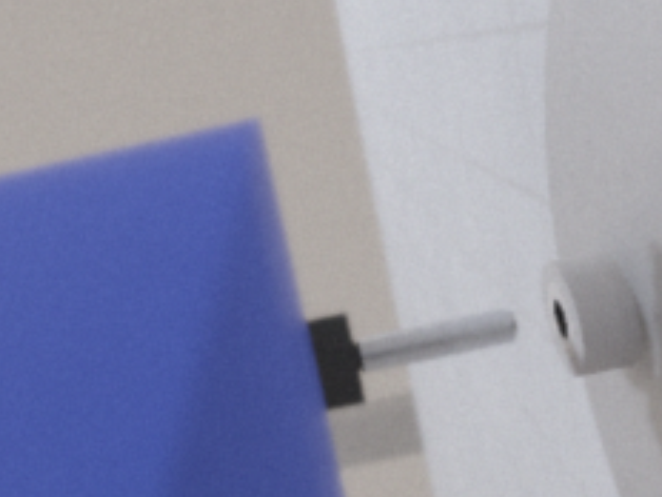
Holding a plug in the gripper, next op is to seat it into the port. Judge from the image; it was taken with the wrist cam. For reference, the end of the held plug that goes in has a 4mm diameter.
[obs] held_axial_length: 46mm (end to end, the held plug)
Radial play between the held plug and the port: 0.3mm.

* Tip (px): (514, 324)
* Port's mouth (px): (560, 318)
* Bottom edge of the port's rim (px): (566, 339)
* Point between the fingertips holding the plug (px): (256, 366)
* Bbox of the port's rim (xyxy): [553, 298, 568, 339]
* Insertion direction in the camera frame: [0.98, -0.21, -0.04]
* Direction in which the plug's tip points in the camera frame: [0.98, -0.21, -0.04]
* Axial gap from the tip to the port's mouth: 4.6 mm
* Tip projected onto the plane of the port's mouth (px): (555, 315)
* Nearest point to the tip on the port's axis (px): (518, 327)
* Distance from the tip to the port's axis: 2.0 mm
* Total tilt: 0 degrees
